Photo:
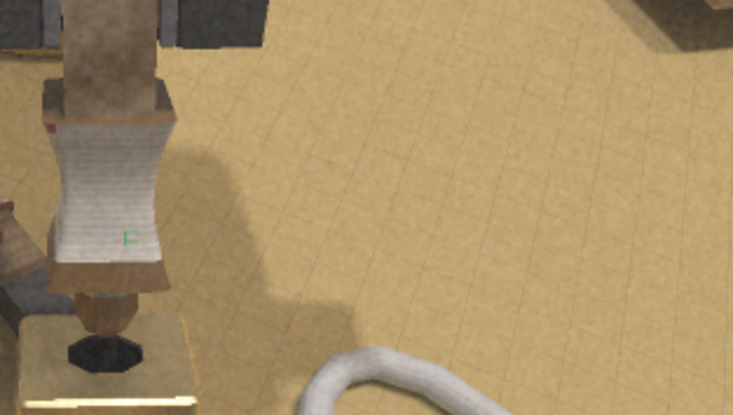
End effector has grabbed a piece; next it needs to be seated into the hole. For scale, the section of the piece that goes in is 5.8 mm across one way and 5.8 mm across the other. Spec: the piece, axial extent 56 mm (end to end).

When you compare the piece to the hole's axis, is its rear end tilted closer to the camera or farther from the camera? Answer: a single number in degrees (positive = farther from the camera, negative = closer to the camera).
0
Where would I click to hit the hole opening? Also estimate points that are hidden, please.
[105, 353]
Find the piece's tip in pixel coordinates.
[105, 326]
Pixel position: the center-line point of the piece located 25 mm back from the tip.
[106, 56]
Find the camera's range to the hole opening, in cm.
9.3 cm
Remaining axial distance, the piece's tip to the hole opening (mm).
3.0 mm
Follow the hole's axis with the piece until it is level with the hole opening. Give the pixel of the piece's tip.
[105, 353]
